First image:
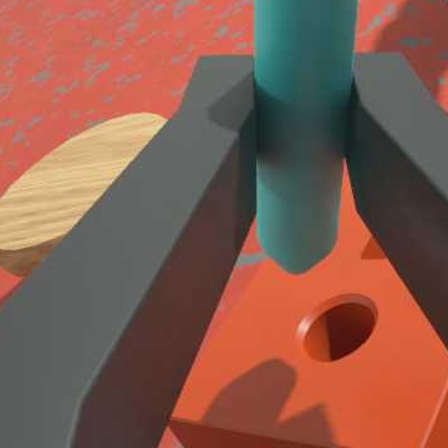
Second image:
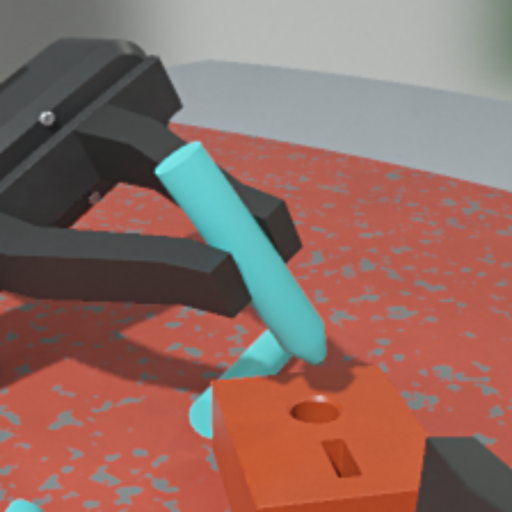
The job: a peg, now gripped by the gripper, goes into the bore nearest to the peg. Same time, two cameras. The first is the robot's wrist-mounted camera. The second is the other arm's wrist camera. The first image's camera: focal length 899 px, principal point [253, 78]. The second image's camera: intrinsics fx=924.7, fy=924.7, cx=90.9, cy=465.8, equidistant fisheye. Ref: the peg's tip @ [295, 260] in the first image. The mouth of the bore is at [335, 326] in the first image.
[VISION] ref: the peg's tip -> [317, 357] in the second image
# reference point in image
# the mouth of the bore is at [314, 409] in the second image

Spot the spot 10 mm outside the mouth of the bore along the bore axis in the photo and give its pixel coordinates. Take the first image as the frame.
[312, 288]

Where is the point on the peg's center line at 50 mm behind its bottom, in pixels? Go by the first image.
[303, 52]

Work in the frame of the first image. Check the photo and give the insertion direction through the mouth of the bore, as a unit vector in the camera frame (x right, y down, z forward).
[0.45, 0.81, 0.38]

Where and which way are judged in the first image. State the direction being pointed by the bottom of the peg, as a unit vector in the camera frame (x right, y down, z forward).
[0.01, 0.72, 0.69]

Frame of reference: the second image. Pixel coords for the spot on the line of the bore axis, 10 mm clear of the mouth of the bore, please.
[316, 378]

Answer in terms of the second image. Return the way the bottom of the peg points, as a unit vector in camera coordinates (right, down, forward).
[0.60, 0.68, 0.41]

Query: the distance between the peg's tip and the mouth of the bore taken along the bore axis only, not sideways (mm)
17 mm

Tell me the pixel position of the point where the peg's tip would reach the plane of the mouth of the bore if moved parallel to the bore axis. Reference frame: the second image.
[315, 409]

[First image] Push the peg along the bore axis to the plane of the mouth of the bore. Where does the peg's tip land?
[335, 326]

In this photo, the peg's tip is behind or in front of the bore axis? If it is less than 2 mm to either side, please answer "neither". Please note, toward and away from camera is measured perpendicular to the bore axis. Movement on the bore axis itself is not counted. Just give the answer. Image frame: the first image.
neither

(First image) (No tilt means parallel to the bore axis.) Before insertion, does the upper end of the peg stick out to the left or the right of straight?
right

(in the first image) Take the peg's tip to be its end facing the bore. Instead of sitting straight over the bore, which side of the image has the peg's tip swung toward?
Left

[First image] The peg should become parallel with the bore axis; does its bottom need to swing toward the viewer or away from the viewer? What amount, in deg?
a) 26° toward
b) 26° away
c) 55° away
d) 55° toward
a

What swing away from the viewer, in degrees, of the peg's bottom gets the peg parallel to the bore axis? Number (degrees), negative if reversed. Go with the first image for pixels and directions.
-26

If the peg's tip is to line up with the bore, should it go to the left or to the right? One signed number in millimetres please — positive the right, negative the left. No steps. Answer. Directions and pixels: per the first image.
0

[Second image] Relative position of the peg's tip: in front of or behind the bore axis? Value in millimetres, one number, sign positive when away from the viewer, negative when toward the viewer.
0
